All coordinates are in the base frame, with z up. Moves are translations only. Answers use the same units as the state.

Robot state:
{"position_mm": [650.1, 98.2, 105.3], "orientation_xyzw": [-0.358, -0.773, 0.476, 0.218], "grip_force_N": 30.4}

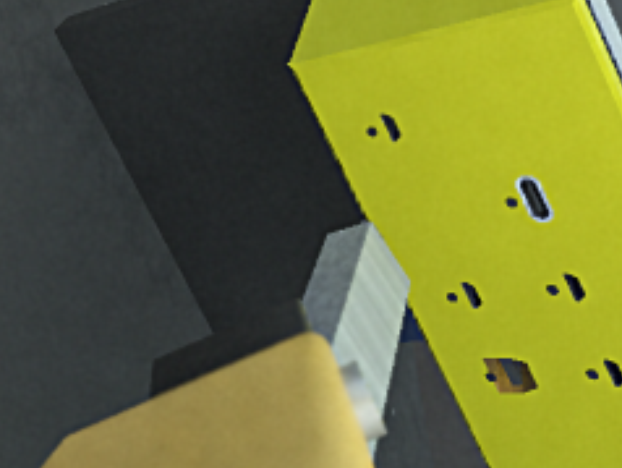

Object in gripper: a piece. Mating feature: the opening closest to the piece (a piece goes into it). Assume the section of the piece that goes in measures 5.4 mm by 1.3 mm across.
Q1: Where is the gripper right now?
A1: [650.1, 98.2, 105.3]
